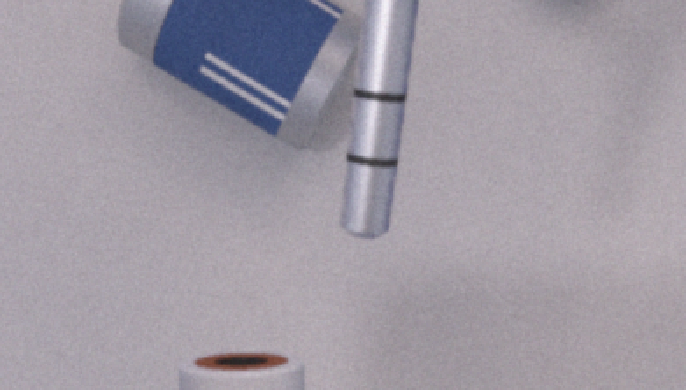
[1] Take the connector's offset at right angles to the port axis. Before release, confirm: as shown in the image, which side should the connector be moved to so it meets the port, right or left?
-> Left
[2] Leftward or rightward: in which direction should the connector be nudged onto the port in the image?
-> Leftward
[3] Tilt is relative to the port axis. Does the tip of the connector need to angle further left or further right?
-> Further right
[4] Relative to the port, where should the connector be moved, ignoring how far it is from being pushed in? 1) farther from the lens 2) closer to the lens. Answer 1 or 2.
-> 2
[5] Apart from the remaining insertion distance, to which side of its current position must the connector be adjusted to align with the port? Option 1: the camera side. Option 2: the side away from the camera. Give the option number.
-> 1
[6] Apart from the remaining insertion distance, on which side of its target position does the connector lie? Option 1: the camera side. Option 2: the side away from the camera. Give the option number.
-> 2
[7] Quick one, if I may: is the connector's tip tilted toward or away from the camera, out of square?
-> Away
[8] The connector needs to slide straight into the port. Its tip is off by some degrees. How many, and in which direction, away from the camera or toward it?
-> 11.0 degrees, away from the camera.
